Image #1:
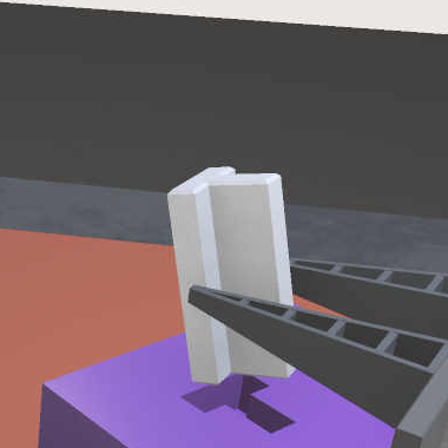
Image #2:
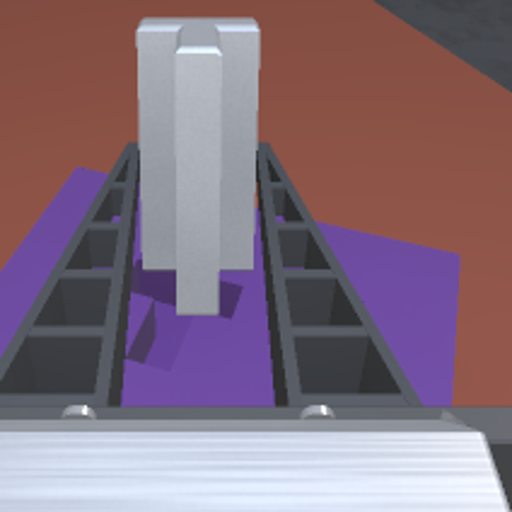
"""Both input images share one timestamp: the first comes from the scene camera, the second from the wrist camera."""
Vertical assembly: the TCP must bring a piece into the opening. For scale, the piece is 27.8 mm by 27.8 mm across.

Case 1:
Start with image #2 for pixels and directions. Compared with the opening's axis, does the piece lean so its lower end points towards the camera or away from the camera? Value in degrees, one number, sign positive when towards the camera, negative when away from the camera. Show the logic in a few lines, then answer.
If it were straight, the piece would be seen about 41° from end-on
It's seen about 57° from end-on
Its tail end leans 57 - 41 = 16° away from the camera, so its lower end points towards the camera
=> 16
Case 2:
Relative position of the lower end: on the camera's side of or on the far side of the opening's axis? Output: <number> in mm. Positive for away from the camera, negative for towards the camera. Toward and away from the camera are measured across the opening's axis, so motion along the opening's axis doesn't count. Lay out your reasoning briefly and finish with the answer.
Image #2: lower end at (197, 284), opening at (169, 315)
Image #1: lower end at (251, 370), opening at (247, 404)
Let g be the gap along the axis, d the offset away from image #2's camera, and s the offset to the right in image #2
s ≈ 7.0 mm
In image #2 it looks 7.1 mm out along the axis: 0.63 g + 0.78 d - 0.02 s = 7.1
In image #1 it looks -0.5 mm across the axis (right is positive): -0.96 d + 0.29 s = -0.5
Solving: g = 8.2 mm, d = 2.6 mm
=> 2.6
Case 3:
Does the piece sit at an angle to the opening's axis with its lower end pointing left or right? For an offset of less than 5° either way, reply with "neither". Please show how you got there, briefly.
Lower end at (197, 284)
50 mm back along its center line: (198, 89)
If it were straight, that would be at (197, 118)
The difference has a component of 2.4 px right
At about 4.63 px/mm, that's 2.4 / 4.63 = 0.5 mm
Its tail end leans asin(0.5 / 50) = 1° that way, so its lower end points left
=> neither
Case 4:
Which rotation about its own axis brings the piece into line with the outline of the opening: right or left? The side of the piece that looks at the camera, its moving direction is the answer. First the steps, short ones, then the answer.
Across its lower end, its midline runs from (145, 283) to (249, 284)
Matched to the opening, that would run from (149, 274) to (248, 293)
So it's rolled about 19° right
=> Left
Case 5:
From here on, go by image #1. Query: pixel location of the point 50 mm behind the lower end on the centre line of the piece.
(234, 219)
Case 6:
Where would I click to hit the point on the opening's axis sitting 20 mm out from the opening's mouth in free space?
(257, 350)
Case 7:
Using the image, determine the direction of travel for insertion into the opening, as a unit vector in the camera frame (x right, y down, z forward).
[-0.04, 0.89, 0.46]
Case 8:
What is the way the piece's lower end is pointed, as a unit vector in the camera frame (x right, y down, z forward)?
[0.18, 0.94, 0.30]
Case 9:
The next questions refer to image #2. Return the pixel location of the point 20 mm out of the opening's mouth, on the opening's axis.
(168, 258)
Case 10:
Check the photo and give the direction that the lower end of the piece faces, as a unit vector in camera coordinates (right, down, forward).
[0.00, 0.95, 0.31]
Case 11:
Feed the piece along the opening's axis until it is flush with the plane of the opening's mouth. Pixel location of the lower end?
(197, 306)
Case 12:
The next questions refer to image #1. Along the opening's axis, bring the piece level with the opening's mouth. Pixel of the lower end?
(247, 392)
